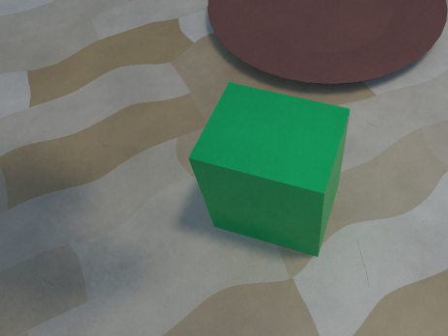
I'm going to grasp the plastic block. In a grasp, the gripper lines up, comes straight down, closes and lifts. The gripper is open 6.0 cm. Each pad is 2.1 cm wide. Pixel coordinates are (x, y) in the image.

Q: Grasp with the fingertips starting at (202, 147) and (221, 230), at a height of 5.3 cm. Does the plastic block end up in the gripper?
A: No
